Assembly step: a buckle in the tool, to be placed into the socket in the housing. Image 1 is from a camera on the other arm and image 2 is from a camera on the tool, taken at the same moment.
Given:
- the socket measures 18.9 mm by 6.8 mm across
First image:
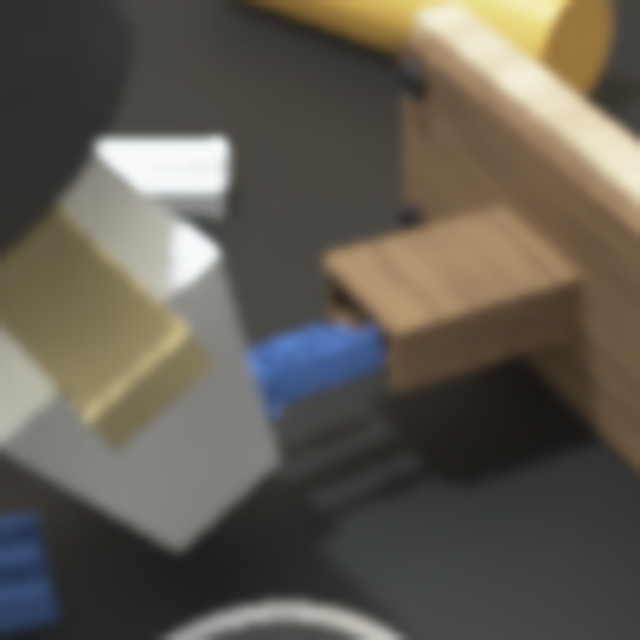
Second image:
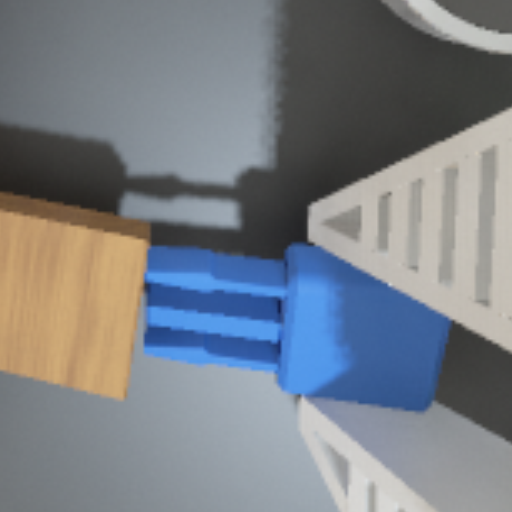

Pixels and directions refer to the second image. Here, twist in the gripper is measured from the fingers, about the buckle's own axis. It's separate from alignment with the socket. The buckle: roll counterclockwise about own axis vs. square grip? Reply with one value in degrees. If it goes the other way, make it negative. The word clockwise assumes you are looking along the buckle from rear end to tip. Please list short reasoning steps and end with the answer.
Across its tip, its midline runs from [144, 314] to [146, 286]
Square in the fingers, that would run from [145, 306] to [146, 294]
So it's rolled about 27° counterclockwise
Answer: 27
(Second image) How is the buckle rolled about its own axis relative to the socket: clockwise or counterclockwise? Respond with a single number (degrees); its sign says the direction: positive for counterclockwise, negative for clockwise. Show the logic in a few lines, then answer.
Across its tip, its midline runs from [144, 314] to [146, 286]
Matched to the socket, that would run from [145, 306] to [146, 294]
So it's rolled about 27° counterclockwise
Answer: 27
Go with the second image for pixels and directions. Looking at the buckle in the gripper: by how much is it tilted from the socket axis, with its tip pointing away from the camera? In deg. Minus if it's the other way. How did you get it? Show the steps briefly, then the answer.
Tip at [145, 300]
30 mm back along its center line: [377, 330]
If it were straight, that would be at [374, 350]
The difference has a component of 2.7 px towards the camera
At about 1.92 px/mm, that's 2.7 / 1.92 = 1.4 mm
Its rear end leans asin(1.4 / 30) = 3° that way, so its tip points away from the camera
Answer: 3
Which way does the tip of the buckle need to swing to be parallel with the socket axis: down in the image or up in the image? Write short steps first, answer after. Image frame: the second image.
Tip at [145, 300]
30 mm back along its center line: [377, 330]
If it were straight, that would be at [374, 350]
The difference has a component of 20.8 px up in the image
At about 7.9 px/mm, that's 20.8 / 7.9 = 2.6 mm
Its rear end leans asin(2.6 / 30) = 5° that way, so its tip points down in the image
Answer: Up
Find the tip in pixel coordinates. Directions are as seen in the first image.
[354, 345]
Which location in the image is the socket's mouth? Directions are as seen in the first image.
[358, 323]
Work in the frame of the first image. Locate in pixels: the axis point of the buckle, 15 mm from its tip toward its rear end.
[260, 379]
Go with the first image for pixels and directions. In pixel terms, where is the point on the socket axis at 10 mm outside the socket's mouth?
[293, 343]
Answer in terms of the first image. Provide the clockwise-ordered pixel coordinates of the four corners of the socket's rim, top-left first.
[327, 269], [390, 336], [391, 378], [329, 310]
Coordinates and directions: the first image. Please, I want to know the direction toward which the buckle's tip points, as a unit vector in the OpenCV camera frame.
[0.82, -0.35, 0.45]
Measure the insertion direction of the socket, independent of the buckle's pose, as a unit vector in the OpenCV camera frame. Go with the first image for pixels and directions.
[0.87, -0.31, 0.38]
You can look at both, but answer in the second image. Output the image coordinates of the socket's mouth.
[138, 308]
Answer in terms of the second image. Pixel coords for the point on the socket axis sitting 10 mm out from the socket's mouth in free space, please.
[213, 325]
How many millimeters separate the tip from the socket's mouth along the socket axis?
0.9 mm
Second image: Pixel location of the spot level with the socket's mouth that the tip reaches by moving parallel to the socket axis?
[139, 299]
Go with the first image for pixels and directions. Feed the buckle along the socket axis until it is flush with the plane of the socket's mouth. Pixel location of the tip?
[360, 343]
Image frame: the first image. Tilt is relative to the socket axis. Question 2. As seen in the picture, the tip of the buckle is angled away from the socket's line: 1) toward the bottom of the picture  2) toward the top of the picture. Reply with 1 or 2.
2
